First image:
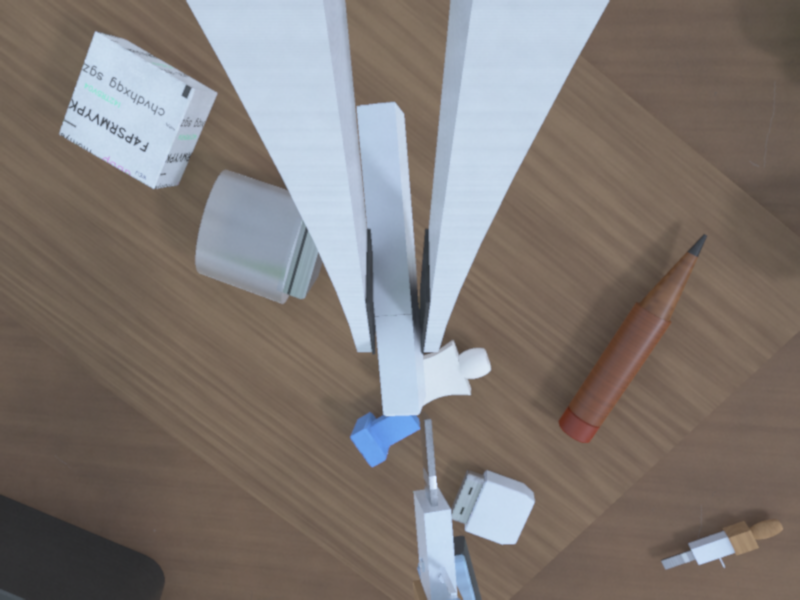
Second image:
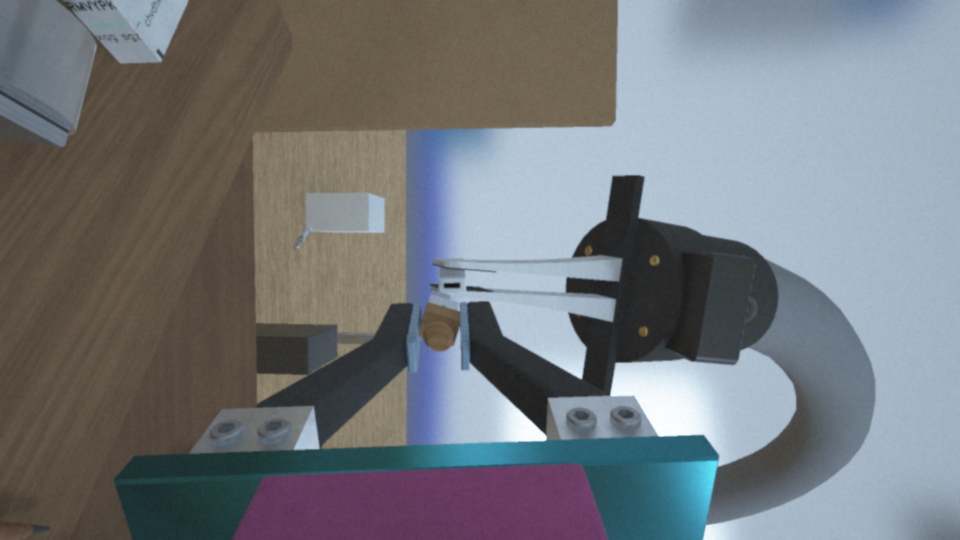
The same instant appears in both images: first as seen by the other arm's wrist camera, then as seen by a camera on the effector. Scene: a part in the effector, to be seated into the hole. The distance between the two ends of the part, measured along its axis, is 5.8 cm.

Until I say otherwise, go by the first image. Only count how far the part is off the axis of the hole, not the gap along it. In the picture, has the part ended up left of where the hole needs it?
No
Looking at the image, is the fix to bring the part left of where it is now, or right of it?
The fix is to bring it left.
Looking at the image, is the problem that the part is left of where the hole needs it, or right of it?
It's right of it.
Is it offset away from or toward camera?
Away
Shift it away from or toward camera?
Toward
